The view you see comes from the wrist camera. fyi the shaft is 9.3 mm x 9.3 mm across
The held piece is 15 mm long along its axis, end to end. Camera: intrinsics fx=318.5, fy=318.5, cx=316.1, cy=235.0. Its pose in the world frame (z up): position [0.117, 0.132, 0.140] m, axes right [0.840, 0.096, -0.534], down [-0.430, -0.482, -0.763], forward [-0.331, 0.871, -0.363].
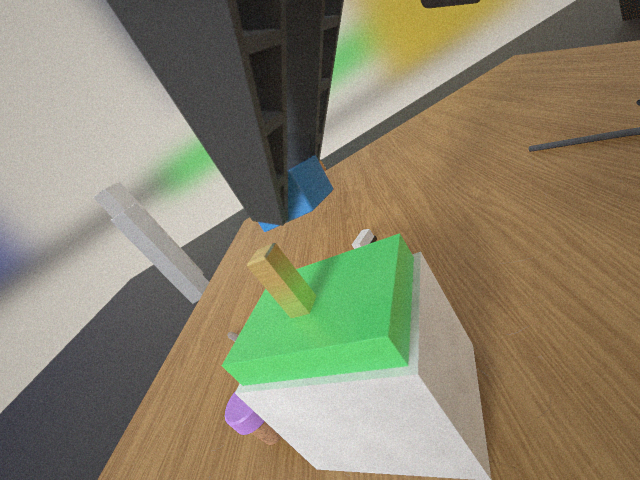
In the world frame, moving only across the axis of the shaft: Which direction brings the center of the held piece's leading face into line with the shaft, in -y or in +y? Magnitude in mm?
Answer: 15.6 mm -y

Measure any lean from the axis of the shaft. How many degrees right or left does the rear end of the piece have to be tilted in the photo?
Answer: 6° left.

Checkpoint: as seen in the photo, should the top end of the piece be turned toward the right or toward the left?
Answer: left

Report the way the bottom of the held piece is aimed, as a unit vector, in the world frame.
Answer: [-0.03, -0.15, -0.99]

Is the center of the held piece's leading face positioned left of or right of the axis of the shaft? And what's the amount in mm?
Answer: 21.1 mm right

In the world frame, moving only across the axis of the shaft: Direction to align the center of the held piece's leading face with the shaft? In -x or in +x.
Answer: -x

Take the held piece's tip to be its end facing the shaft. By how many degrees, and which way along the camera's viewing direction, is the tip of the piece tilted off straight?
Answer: 7° toward the camera

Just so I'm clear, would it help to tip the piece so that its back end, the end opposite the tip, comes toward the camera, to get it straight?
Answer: Yes

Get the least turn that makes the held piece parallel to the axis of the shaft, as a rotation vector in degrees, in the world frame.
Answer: [9, -2, 0]

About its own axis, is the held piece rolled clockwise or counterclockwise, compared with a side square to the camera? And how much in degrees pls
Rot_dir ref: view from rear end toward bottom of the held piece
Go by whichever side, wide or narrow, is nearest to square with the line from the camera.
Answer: 32° clockwise

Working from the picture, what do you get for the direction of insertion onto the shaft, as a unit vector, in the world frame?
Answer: [0.00, 0.00, -1.00]

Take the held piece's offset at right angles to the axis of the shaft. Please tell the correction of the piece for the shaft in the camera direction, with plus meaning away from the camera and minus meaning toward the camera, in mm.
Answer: -7.1 mm

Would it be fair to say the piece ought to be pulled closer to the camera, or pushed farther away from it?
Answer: pulled

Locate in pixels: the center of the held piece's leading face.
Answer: (300, 210)

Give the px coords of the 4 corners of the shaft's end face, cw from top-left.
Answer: (257, 249), (272, 243), (263, 256), (247, 262)

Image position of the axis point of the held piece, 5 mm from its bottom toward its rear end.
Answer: (293, 199)

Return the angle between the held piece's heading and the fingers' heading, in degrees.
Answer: 33

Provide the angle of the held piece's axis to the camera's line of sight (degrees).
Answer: 82

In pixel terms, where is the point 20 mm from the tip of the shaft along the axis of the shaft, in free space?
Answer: (224, 208)

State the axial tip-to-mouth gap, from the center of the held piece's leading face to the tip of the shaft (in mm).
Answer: 1.9

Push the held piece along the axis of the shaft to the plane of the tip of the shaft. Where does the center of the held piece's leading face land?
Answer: (302, 214)

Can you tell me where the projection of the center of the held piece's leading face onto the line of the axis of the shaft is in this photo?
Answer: (257, 249)

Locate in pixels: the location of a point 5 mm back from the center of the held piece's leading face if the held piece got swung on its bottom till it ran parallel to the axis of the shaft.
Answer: (292, 199)

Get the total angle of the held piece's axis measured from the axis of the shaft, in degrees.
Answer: 9
